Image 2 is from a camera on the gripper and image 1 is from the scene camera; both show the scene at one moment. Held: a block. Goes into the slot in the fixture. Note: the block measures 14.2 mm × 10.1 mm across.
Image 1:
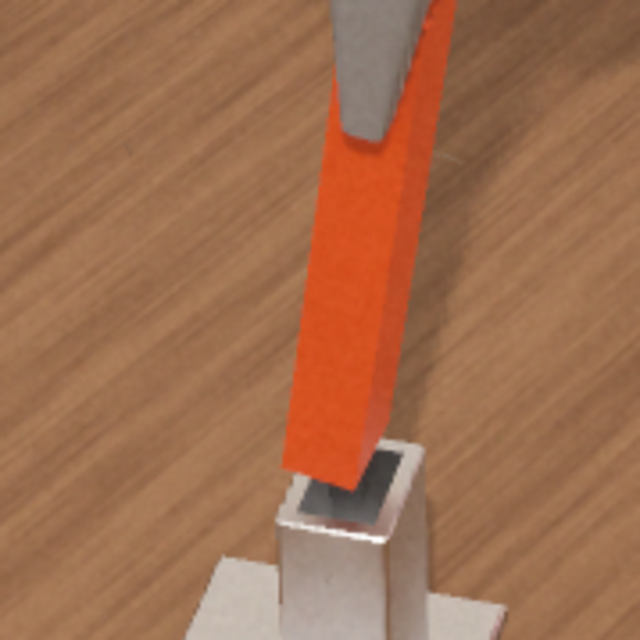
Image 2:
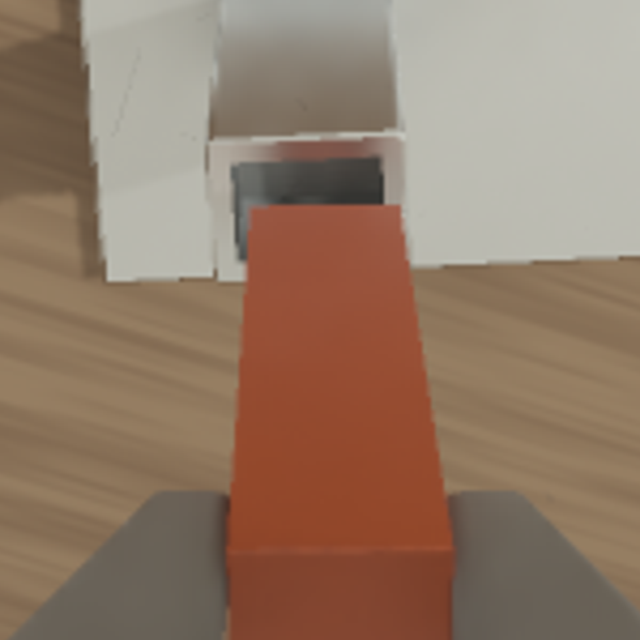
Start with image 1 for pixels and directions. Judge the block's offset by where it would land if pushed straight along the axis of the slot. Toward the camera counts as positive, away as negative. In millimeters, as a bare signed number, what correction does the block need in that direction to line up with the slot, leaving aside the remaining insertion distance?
-1.0

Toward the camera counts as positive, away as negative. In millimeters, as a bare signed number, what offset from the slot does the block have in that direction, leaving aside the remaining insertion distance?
1.0

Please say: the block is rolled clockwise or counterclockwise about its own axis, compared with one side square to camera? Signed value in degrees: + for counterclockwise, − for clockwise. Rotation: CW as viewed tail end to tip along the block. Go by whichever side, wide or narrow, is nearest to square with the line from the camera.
-13.1

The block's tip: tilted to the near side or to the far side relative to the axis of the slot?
Far side

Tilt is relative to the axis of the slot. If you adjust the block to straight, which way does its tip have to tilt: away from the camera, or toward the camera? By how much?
Toward the camera, 3.2 degrees

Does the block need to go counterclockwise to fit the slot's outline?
Yes

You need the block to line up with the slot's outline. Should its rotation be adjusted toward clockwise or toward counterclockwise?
It should be adjusted toward counterclockwise.

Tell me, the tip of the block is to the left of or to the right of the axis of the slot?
Left

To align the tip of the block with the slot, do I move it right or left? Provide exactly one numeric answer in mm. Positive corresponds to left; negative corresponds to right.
-1.8

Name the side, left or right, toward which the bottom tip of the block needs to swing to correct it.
right

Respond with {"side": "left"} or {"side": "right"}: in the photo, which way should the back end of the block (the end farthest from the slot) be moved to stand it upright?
{"side": "left"}

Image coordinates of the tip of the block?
x=335, y=445

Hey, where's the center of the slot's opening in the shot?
x=350, y=482

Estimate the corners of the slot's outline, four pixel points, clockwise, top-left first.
x=327, y=439, x=404, y=452, x=374, y=525, x=296, y=512

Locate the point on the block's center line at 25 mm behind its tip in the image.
x=356, y=304

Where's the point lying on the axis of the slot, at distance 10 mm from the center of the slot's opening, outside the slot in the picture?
x=348, y=425

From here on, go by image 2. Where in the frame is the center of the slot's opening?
x=309, y=209

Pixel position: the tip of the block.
x=325, y=256

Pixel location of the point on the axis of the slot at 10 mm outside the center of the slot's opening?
x=309, y=255

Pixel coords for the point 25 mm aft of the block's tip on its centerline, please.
x=329, y=346

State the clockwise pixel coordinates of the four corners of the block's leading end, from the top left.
x=250, y=205, x=399, y=204, x=399, y=306, x=251, y=307

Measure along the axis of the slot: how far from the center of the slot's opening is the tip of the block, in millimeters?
7.4 mm

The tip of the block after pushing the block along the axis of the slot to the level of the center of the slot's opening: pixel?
x=324, y=222

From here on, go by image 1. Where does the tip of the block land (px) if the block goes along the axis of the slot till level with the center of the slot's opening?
x=337, y=487

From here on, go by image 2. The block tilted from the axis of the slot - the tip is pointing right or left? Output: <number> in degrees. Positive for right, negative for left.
-0.4
